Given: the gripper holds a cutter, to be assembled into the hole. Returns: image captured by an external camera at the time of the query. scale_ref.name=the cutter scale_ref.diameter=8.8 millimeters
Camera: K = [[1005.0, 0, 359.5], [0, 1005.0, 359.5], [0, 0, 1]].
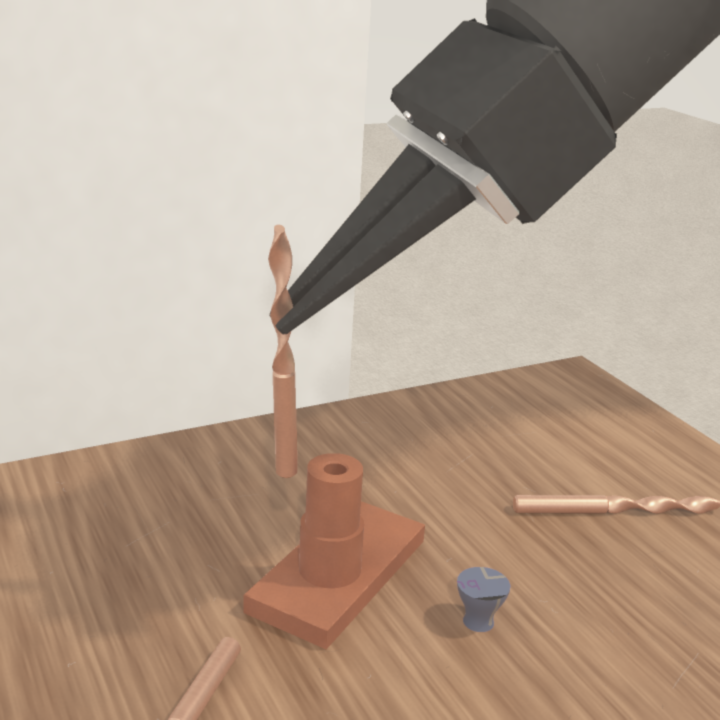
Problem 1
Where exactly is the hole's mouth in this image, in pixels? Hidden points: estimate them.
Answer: (335, 467)

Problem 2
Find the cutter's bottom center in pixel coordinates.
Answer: (286, 472)

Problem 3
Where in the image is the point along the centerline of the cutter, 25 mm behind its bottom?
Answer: (285, 419)

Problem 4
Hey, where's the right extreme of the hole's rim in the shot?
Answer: (346, 468)

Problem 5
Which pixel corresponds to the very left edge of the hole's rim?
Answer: (323, 467)

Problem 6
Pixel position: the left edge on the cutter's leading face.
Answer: (278, 472)

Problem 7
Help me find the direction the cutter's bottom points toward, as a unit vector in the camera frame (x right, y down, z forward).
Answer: [-0.01, 0.89, 0.46]

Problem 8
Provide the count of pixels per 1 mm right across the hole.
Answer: 2.4

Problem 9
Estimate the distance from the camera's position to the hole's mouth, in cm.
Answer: 41.5 cm

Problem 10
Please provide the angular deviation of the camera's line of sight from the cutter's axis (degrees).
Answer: 56

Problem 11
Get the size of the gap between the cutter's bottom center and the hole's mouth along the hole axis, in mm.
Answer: 0.4

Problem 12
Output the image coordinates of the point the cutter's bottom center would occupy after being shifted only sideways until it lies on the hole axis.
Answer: (335, 466)

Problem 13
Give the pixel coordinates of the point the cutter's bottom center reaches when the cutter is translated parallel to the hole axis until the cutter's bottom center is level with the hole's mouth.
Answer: (286, 473)

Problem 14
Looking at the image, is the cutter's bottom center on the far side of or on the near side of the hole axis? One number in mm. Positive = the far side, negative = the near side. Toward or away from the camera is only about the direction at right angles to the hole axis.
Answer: -5.9

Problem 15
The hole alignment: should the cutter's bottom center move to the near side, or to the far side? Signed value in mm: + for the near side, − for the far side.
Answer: -5.9
